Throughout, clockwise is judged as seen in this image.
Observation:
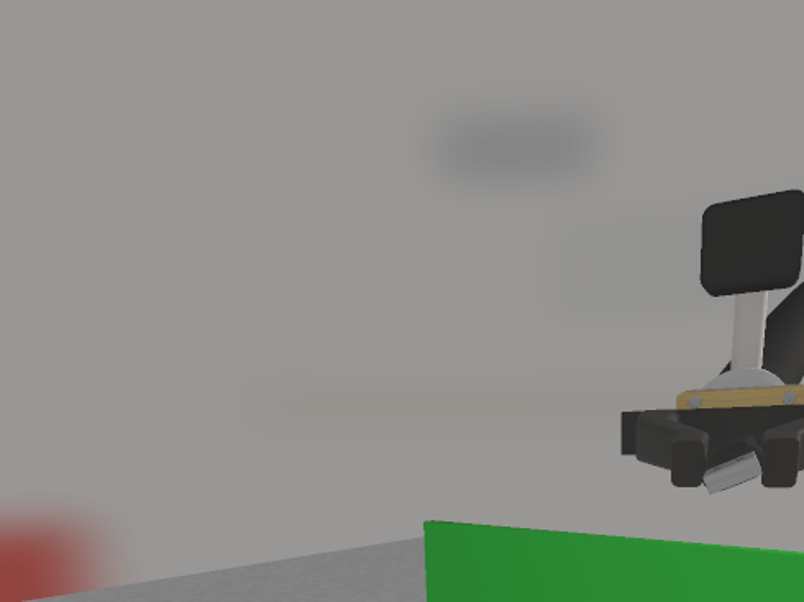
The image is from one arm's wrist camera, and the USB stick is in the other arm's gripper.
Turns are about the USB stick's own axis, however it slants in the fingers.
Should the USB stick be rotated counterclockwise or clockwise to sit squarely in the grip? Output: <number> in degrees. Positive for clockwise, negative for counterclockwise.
24
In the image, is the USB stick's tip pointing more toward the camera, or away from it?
toward
